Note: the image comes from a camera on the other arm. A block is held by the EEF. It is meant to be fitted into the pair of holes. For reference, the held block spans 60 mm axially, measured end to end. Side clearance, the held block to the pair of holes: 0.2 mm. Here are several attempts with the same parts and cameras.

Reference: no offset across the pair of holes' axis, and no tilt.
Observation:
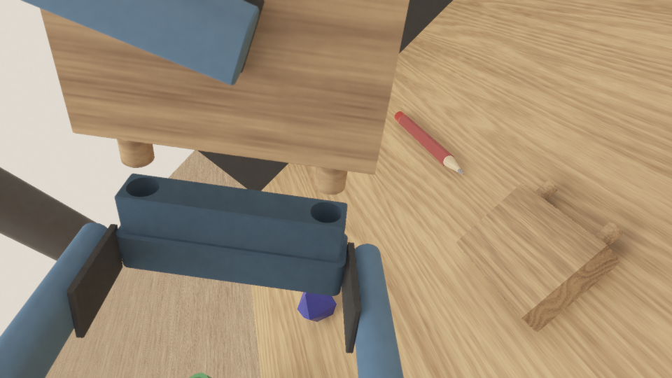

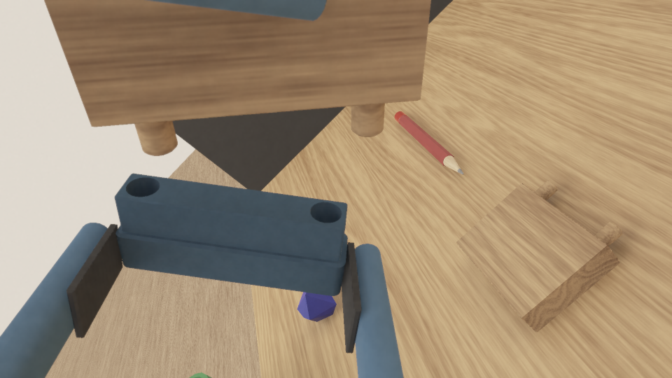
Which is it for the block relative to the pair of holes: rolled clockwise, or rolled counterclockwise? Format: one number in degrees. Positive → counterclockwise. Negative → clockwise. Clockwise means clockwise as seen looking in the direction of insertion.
+13
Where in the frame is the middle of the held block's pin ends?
[266, 138]
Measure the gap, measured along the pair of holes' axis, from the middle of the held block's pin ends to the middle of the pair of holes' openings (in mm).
19 mm

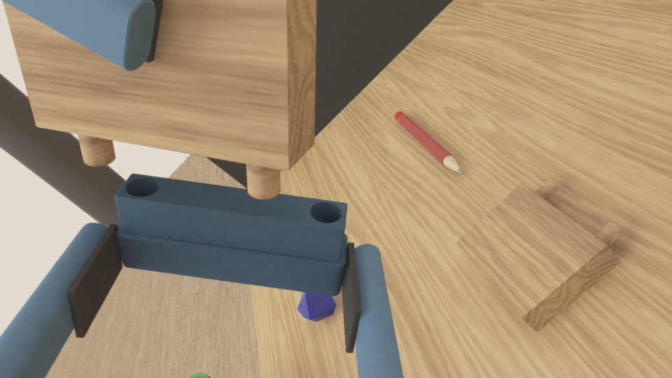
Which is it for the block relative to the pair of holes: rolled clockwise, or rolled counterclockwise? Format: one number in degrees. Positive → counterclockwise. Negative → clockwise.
-14
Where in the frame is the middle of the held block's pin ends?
[178, 176]
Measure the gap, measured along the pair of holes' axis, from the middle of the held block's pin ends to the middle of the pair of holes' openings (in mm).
5 mm

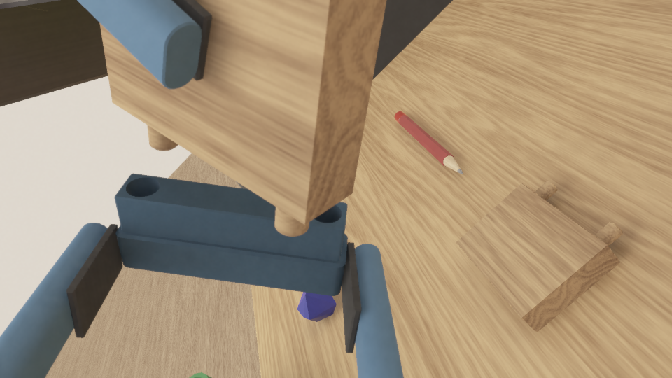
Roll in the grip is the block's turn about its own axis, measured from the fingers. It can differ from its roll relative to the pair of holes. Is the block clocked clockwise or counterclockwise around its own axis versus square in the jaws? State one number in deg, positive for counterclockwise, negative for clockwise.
0
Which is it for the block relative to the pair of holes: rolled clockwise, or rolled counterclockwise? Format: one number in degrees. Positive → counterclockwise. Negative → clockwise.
-34
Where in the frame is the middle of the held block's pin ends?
[222, 182]
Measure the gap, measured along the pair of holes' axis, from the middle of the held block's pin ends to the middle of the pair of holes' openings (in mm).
5 mm
